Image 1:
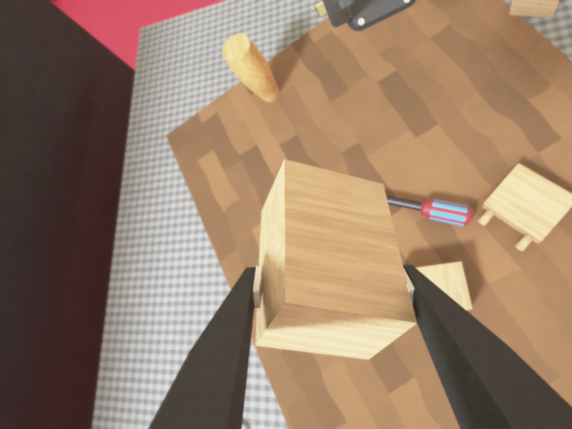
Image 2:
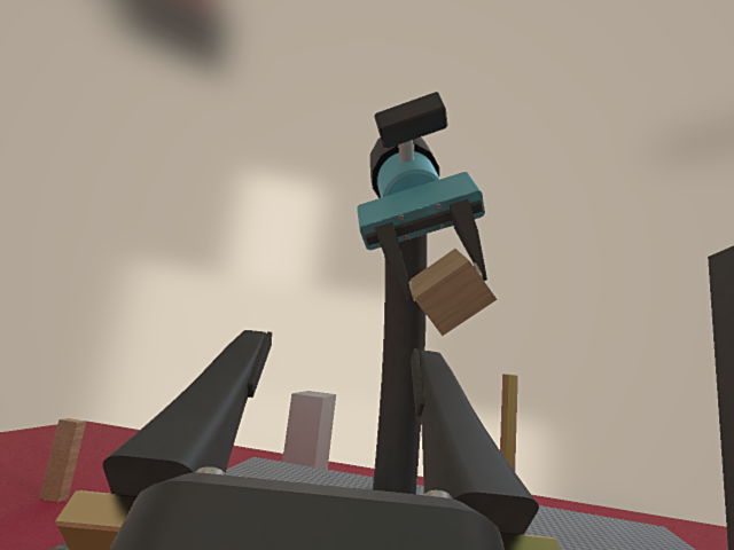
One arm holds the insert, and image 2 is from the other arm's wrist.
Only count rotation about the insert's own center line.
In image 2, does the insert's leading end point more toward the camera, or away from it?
toward

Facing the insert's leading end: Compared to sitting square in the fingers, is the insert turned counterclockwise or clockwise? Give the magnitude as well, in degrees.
20° counterclockwise

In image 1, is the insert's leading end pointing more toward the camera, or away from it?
away
